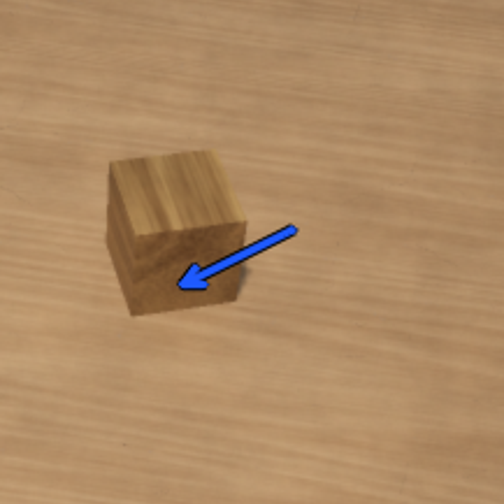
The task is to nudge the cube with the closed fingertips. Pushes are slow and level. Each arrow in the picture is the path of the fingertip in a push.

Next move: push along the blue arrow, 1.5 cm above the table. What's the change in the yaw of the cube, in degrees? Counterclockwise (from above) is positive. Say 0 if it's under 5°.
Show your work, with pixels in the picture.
The push goes from (292, 229) to (183, 284).
In the picture, it goes mostly left.
The center of mass is at (173, 232). Projected to the push's height, it's at (172, 247).
The push's line passes below the center of mass.
Pushing left, below the center of mass, turns it clockwise.
Answer: -46
